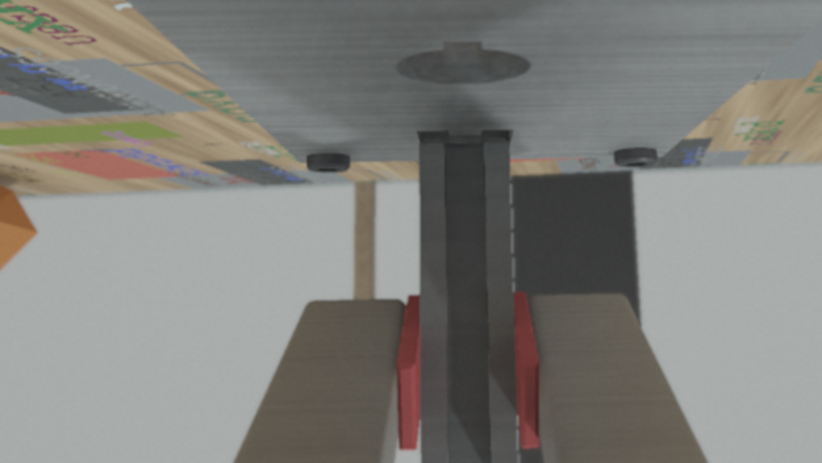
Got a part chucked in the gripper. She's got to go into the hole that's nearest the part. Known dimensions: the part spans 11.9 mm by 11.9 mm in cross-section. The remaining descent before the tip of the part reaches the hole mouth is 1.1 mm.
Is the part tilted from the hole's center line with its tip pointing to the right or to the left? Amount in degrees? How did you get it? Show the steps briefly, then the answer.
Tip at [464, 145]
30 mm back along its center line: [468, 372]
If it were straight, that would be at [468, 372]
The difference has a component of 0.0 px to the left
At about 7.68 px/mm, that's 0.0 / 7.68 = 0.0 mm
Its back end leans asin(0.0 / 30) = 0° that way
So: 0°

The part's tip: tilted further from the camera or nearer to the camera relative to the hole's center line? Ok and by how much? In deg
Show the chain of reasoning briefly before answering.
If it were straight, the part would be seen about 79° from end-on
It's seen about 79° from end-on
Its back end leans 79 - 79 = 0°
So: 0°

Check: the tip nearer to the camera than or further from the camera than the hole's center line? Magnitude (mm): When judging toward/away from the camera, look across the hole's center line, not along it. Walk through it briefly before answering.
Tip at [464, 145], hole at [465, 139]
Gap along the axis ≈ 1.1 mm
Pushed straight in, it lands at [464, 138]
Its miss has a component of 1.1 px nearer to the camera
Scale that way ≈ 1.38 px/mm
Offset = 1.1 / 1.38 = 0.8 mm
So: Nearer, 0.8 mm

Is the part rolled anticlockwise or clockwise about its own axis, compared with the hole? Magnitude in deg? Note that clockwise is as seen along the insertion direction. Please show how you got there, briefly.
Across its tip, its midline runs from [426, 146] to [502, 145]
Matched to the hole, that would run from [426, 146] to [502, 145]
So it's rolled about 0°
So: 0°

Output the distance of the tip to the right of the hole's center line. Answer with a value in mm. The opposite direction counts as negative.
-0.1

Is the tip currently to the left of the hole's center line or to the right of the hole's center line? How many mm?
Left, 0.1 mm

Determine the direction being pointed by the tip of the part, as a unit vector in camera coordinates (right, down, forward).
[-0.02, -0.98, 0.22]

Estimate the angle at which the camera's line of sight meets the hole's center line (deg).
79°
